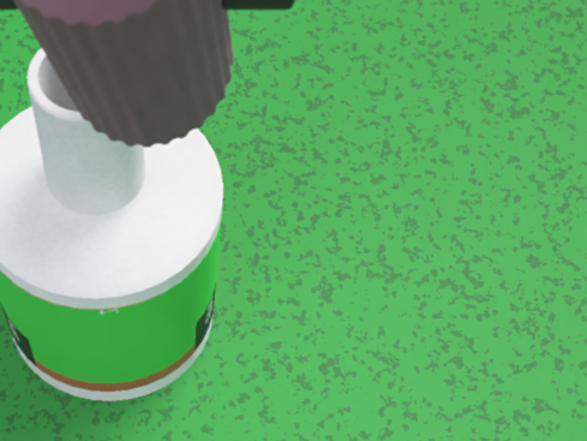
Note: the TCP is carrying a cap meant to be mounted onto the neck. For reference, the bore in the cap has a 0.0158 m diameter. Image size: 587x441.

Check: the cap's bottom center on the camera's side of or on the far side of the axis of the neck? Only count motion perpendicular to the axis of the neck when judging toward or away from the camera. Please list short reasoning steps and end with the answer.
Bottom at [148, 63], neck at [84, 74]
Gap along the axis ≈ 9.3 mm
Pushed straight on, it lands at [150, 118]
Its miss has a component of 48.4 px towards the camera
Scale that way ≈ 6.24 px/mm
Offset = 48.4 / 6.24 = 7.8 mm
Final answer: camera's side
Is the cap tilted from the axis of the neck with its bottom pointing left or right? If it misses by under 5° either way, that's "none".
right
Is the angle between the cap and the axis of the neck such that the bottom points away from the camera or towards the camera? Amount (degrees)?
away, 19°
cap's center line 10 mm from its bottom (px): [134, 22]
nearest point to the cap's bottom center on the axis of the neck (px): [77, 16]
